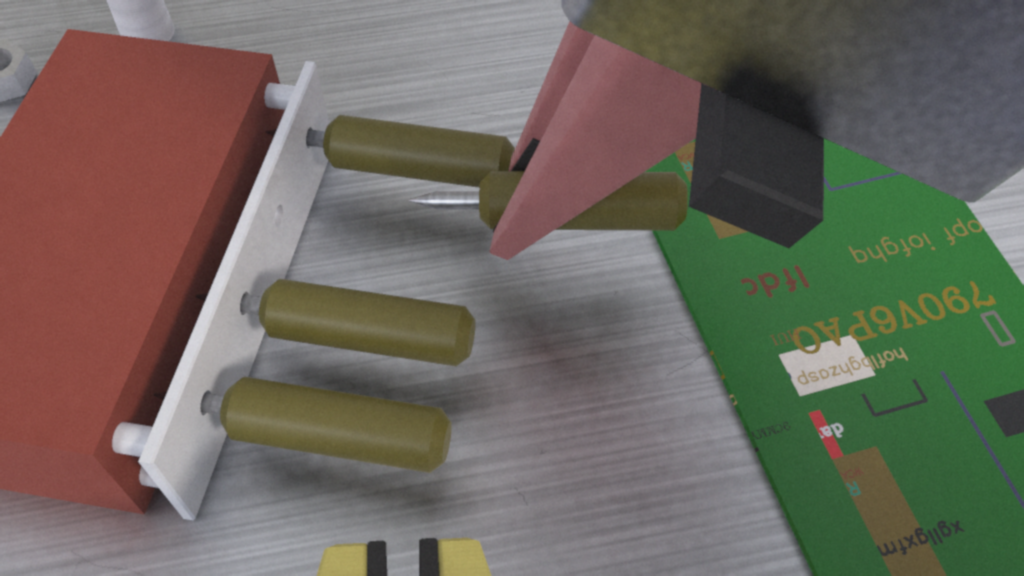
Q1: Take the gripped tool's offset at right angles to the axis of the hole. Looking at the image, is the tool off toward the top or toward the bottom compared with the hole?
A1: It's off toward the top of the image.
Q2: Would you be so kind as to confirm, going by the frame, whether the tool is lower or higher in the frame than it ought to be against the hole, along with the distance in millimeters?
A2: Higher, 6.4 mm
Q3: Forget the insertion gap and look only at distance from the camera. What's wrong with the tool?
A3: Too close to the camera.
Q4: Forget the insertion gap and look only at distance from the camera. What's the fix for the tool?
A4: Move it away from the camera.
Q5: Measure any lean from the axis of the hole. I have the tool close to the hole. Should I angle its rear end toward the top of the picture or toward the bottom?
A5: Bottom
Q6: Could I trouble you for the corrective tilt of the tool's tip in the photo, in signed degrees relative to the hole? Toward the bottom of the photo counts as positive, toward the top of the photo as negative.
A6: -8°
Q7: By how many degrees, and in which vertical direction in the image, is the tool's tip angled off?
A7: 8° down
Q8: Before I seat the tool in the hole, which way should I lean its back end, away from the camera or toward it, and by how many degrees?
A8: Toward the camera, by 4 degrees.
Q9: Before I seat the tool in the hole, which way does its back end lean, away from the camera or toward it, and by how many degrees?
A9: Away from the camera, by 4 degrees.
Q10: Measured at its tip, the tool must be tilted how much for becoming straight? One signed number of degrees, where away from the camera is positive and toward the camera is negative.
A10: +4°
